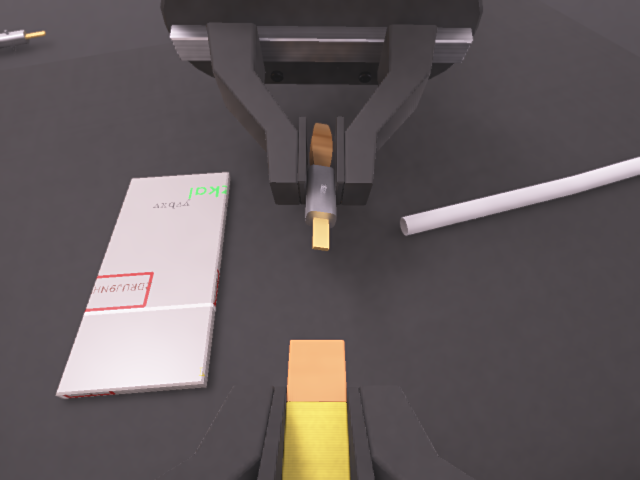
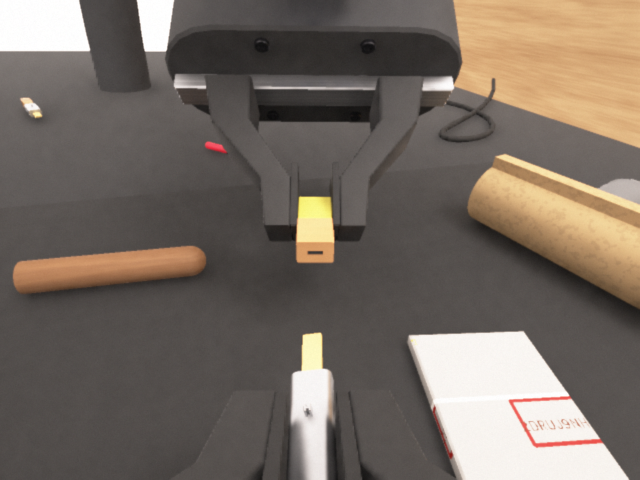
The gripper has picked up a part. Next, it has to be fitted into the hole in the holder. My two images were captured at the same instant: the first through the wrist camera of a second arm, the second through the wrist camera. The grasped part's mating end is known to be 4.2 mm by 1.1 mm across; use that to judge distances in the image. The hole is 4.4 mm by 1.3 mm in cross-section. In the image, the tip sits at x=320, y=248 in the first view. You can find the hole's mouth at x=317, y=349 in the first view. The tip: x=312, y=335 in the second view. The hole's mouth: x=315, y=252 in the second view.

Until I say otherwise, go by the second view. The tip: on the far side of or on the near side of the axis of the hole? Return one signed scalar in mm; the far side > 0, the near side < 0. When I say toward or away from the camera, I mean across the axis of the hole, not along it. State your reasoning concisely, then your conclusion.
The second view: tip at x=312, y=335, hole at x=315, y=252
The first view: tip at x=320, y=248, hole at x=317, y=349
Let g be the gap along the axis, d the offset away from the second view's camera, and s the offset to the right in the second view
s ≈ -0.8 mm
In the second view it looks 19.0 mm out along the axis: 0.65 g + 0.76 d = 19.0
In the first view it looks 24.8 mm out along the axis: 0.89 g - 0.46 d = 24.8
Solving: g = 28.3 mm, d = 0.8 mm
Answer: 0.8
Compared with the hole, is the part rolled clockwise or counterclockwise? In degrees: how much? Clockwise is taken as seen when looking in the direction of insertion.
Counterclockwise, 10°
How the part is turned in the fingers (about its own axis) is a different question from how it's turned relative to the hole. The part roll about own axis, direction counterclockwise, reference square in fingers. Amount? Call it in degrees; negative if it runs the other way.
10
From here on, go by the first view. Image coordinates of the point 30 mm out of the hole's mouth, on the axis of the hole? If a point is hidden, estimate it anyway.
x=317, y=241
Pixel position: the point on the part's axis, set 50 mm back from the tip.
x=320, y=142
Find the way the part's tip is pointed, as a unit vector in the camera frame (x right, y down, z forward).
[0.00, 0.73, -0.69]
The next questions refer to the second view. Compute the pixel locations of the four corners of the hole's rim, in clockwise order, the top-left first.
x=307, y=250, x=322, y=250, x=322, y=254, x=307, y=254
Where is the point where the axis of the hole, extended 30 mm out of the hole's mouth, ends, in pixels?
x=315, y=339
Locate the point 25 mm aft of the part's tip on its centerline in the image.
x=312, y=451
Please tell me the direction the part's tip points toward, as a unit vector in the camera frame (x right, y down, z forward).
[-0.02, -0.63, 0.78]
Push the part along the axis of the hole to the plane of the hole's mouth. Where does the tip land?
x=312, y=254
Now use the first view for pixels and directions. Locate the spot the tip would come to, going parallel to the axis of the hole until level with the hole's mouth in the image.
x=320, y=351
